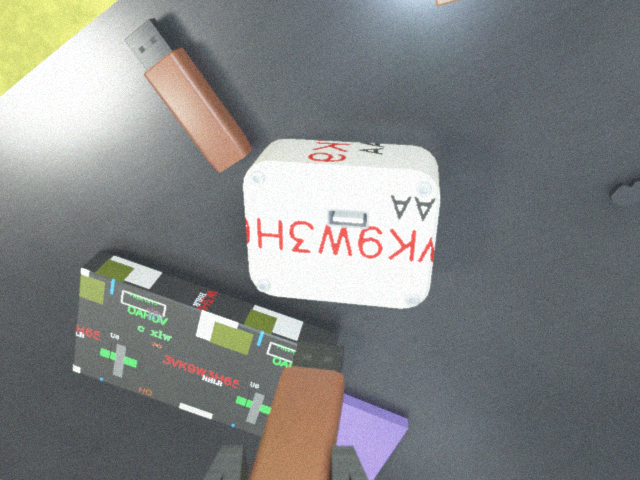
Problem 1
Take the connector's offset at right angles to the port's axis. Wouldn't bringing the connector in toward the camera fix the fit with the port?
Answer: Yes
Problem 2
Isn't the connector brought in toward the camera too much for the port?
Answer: No
